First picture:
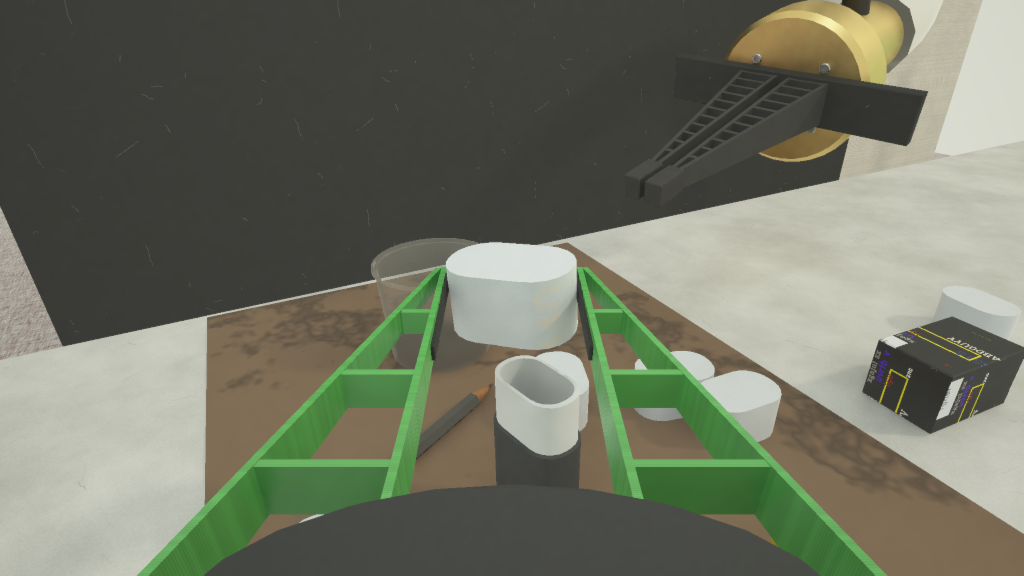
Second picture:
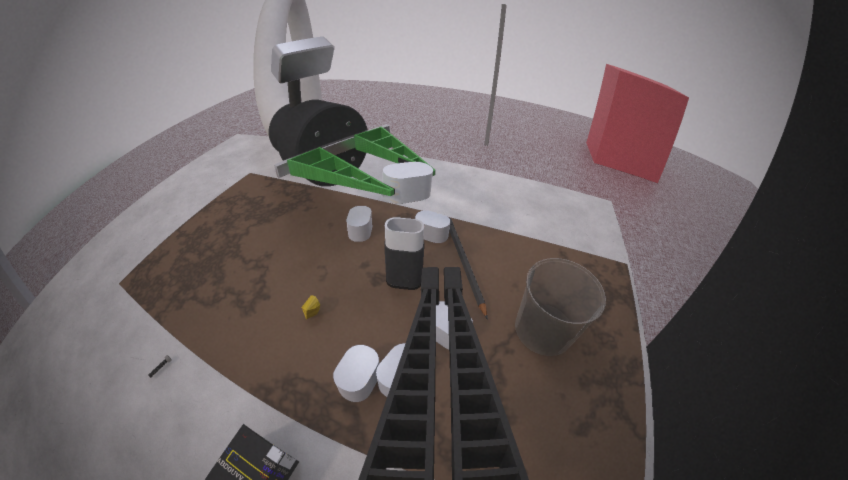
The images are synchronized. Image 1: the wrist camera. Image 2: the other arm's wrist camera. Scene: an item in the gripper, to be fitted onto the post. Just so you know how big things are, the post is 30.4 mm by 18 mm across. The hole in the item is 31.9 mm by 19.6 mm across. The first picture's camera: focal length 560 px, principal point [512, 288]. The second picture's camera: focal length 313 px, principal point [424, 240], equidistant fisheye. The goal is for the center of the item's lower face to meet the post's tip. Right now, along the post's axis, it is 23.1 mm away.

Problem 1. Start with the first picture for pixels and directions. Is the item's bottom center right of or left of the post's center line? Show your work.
Bottom at [515, 324], post at [536, 380]
Gap along the axis ≈ 23.1 mm
Pushed straight on, it lands at [516, 389]
Its miss has a component of 19.8 px left
Scale that way ≈ 3.2 px/mm
Offset = 19.8 / 3.2 = 6.2 mm
So: Left
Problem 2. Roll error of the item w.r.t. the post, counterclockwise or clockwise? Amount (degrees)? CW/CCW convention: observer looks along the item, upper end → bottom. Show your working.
Across its bottom, its midline runs from [459, 317] to [575, 332]
Matched to the post, that would run from [478, 304] to [558, 348]
So it's rolled about 30° counterclockwise
So: Counterclockwise, 30 degrees
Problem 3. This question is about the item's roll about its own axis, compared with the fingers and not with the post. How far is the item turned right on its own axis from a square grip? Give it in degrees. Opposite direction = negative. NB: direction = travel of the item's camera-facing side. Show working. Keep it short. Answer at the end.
Across its bottom, its midline runs from [459, 317] to [575, 332]
Square in the fingers, that would run from [453, 328] to [577, 321]
So it's rolled about 20° left
So: -20
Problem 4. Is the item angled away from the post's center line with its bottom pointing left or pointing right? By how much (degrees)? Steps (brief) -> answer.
Bottom at [515, 324]
20 mm back along its center line: [510, 262]
If it were straight, that would be at [514, 261]
The difference has a component of 3.9 px left
At about 3.64 px/mm, that's 3.9 / 3.64 = 1.1 mm
Its upper end leans asin(1.1 / 20) = 3° that way, so its bottom points right
So: Right, 3 degrees
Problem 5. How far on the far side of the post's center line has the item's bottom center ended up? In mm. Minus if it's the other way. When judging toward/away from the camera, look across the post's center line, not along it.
-4.8
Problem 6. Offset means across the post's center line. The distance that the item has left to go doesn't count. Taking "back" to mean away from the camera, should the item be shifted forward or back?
back
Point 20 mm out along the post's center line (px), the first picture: [536, 325]
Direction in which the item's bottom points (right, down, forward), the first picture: [0.07, 0.89, 0.45]
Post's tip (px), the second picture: [404, 225]
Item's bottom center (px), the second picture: [406, 194]
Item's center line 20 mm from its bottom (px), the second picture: [408, 170]
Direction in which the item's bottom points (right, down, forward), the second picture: [-0.08, 0.78, 0.62]
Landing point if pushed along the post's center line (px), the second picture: [406, 219]
